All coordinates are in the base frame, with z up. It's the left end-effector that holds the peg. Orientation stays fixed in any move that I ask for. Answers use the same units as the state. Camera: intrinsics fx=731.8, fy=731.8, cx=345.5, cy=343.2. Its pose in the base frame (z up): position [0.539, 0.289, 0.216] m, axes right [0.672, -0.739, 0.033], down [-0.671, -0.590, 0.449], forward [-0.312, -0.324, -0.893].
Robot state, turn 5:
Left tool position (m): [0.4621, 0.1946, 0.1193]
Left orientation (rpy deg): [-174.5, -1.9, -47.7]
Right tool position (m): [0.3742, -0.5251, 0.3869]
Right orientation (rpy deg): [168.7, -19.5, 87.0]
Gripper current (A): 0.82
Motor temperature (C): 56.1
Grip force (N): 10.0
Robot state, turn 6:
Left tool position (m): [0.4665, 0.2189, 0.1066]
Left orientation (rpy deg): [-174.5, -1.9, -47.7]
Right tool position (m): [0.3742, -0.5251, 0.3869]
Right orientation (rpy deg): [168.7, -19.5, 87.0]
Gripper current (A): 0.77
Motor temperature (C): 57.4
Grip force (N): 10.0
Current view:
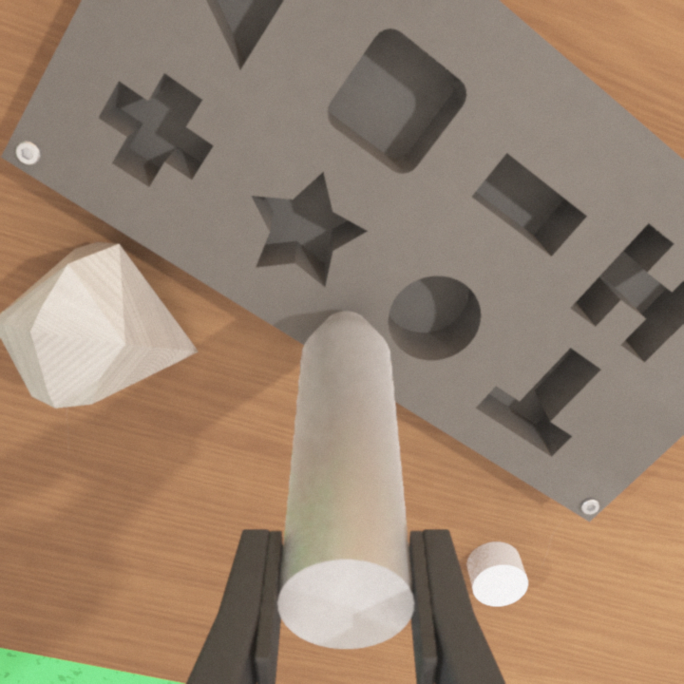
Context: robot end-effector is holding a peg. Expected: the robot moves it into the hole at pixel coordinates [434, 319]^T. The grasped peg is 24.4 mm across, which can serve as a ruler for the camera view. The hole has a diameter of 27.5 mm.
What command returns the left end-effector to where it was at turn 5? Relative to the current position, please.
[-0.0044, -0.0243, 0.0127]

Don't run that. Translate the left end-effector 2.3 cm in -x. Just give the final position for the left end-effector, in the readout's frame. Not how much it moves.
[0.4435, 0.2189, 0.1066]

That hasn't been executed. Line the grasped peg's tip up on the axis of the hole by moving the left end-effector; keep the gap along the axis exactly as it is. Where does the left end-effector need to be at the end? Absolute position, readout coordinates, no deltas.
[0.4853, 0.2005, 0.1066]

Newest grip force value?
10.0 N
